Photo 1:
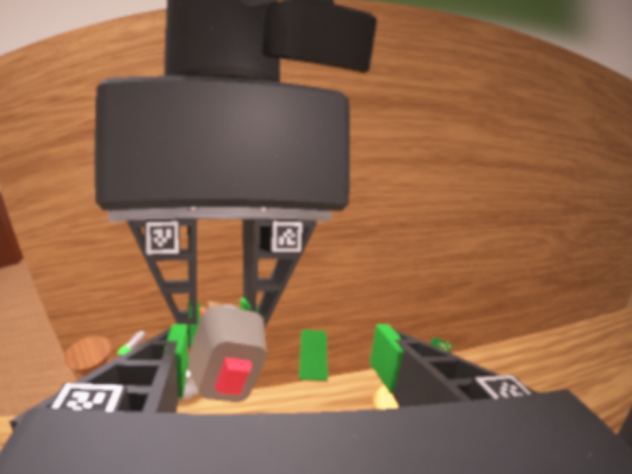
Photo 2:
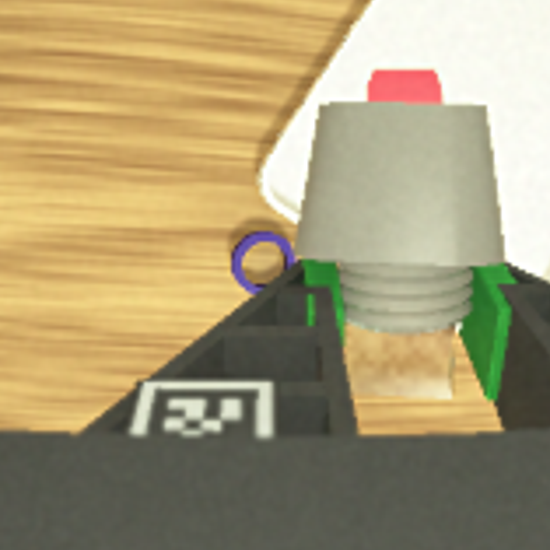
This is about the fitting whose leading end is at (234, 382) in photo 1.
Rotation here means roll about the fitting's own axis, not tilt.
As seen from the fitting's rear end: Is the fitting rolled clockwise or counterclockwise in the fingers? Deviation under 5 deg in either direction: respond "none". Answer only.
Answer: counterclockwise
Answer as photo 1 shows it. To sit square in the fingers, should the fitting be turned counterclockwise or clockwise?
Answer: counterclockwise
